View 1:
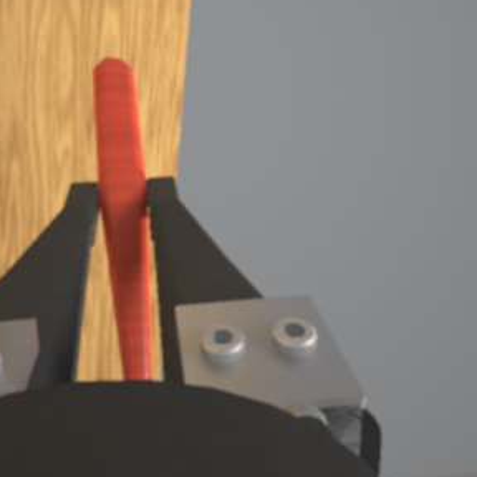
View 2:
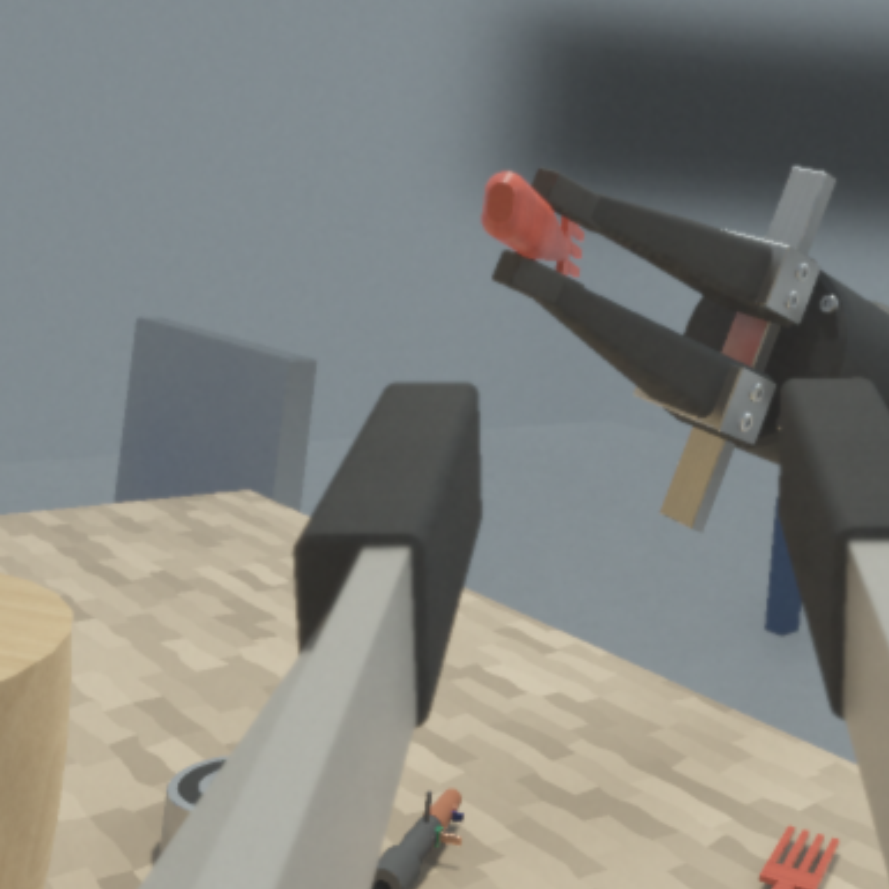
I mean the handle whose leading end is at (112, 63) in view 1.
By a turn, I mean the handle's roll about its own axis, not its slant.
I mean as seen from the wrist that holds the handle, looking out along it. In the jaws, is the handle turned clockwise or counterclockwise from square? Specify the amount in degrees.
Clockwise, 16.2°
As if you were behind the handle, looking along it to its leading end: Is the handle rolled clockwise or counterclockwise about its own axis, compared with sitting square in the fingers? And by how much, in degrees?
Clockwise, 16.2°
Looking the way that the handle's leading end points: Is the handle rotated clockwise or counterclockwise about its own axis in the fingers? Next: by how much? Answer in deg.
Clockwise, 16.2°
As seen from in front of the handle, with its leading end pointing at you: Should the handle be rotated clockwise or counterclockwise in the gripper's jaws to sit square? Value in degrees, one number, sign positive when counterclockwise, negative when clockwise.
-16.2
